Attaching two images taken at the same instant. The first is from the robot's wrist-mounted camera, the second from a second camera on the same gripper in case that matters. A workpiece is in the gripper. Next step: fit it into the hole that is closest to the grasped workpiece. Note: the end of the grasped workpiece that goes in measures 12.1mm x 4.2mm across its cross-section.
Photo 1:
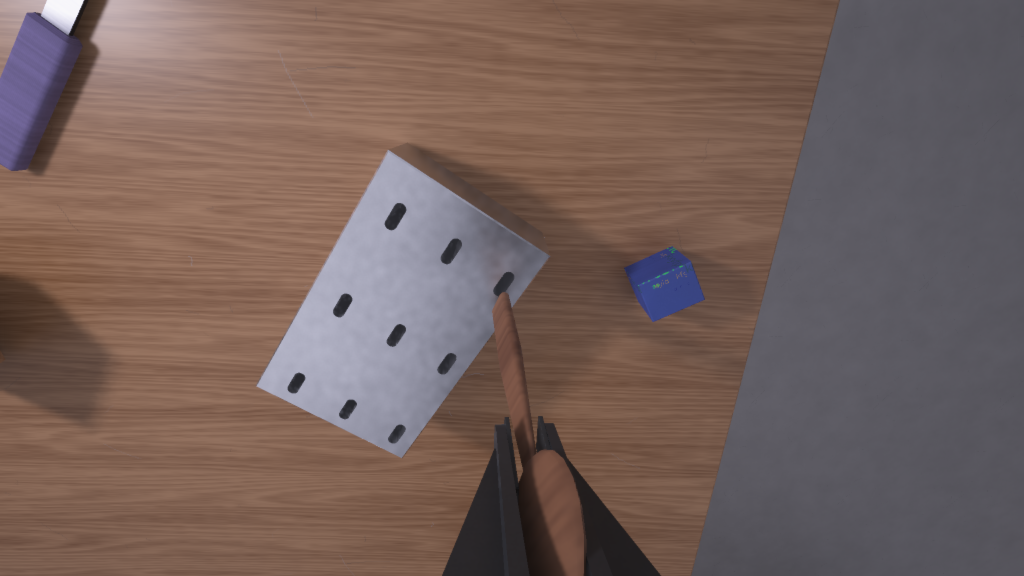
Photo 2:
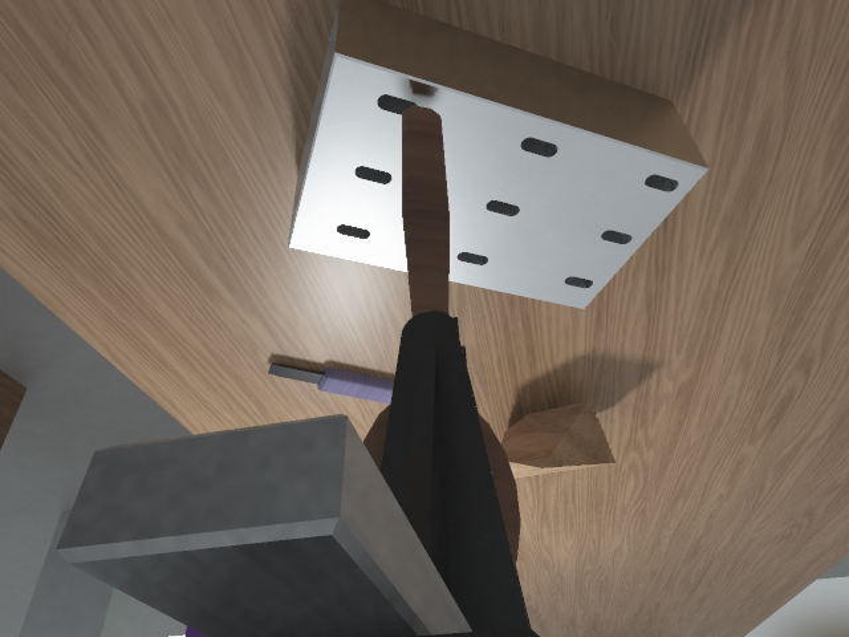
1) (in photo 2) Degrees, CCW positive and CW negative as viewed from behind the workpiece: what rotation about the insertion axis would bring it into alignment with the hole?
-8°

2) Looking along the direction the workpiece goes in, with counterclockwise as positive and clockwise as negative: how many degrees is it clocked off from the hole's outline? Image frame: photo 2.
8°

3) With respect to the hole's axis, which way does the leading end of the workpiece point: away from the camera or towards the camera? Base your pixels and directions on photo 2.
away

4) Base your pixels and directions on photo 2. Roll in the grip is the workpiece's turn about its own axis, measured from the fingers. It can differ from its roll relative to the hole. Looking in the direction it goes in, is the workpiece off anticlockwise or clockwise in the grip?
clockwise

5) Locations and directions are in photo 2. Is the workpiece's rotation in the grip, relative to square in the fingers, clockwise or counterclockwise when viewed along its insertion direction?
Clockwise

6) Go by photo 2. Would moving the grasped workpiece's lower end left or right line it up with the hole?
left

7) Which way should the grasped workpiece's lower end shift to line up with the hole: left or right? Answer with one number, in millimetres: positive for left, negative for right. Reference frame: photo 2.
7.2
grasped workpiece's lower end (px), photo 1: (499, 300)
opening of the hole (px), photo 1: (503, 284)
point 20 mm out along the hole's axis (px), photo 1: (504, 301)
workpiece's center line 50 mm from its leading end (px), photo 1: (509, 354)
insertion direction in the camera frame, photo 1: [-0.02, -0.36, 0.93]
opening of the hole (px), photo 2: (398, 106)
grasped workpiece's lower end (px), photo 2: (421, 110)
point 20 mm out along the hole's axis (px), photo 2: (399, 144)
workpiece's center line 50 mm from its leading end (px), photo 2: (425, 210)
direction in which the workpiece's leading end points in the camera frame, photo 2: [-0.02, -0.74, 0.67]
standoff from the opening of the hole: 2.8 mm
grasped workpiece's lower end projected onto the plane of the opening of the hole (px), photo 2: (421, 105)
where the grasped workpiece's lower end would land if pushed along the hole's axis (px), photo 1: (499, 298)

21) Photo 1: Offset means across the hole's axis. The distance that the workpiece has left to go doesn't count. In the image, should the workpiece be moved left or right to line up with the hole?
Right

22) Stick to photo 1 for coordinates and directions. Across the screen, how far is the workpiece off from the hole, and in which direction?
1.9 mm to the left
